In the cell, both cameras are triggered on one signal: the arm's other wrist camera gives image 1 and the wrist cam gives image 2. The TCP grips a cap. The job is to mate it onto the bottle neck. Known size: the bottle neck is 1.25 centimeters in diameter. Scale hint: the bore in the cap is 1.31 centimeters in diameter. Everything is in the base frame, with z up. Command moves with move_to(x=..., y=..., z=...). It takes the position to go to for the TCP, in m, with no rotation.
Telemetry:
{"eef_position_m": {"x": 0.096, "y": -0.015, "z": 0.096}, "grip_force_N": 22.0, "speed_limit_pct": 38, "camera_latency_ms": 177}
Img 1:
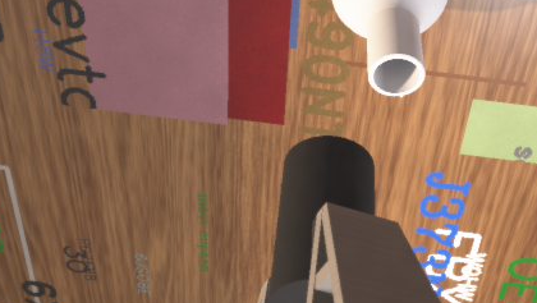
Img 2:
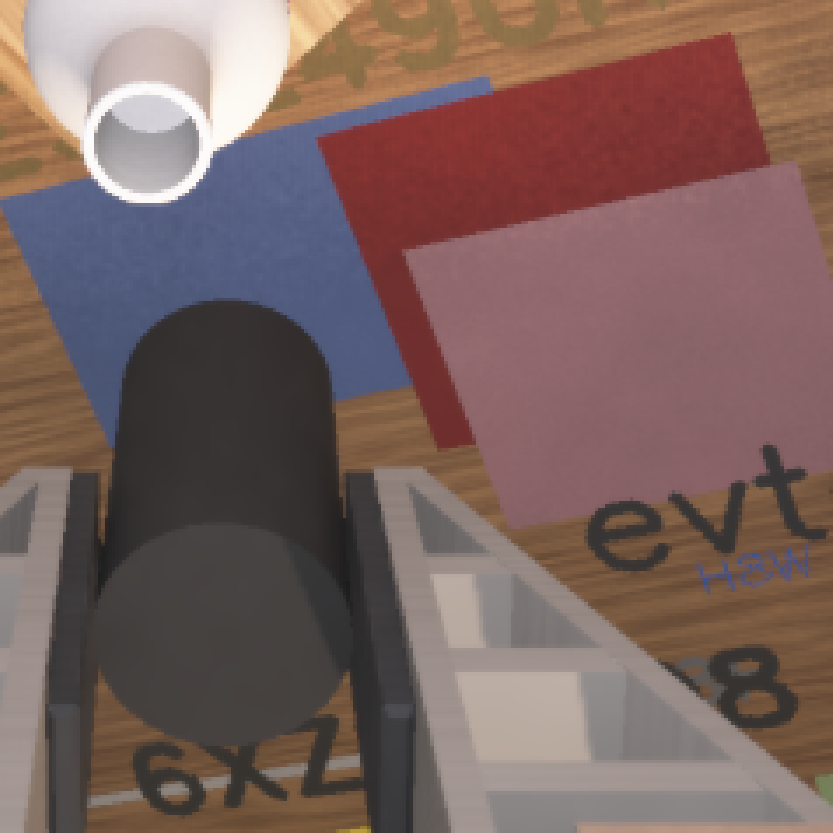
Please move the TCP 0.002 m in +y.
move_to(x=0.096, y=-0.013, z=0.096)
